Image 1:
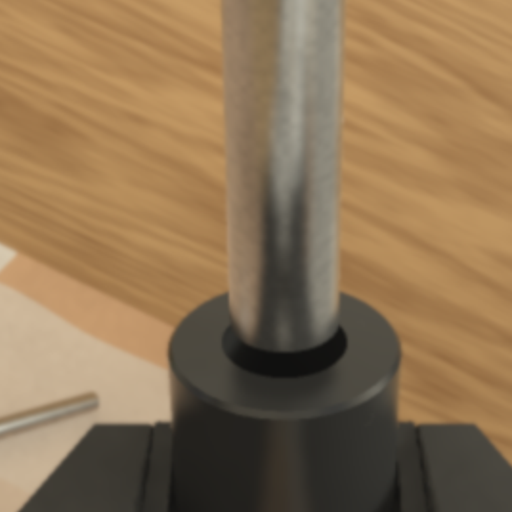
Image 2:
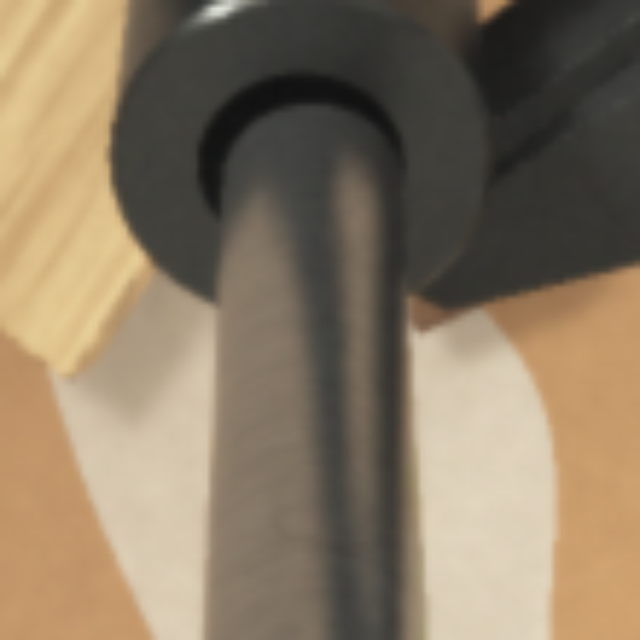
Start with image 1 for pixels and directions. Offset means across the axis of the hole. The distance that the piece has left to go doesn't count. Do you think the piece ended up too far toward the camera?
Yes
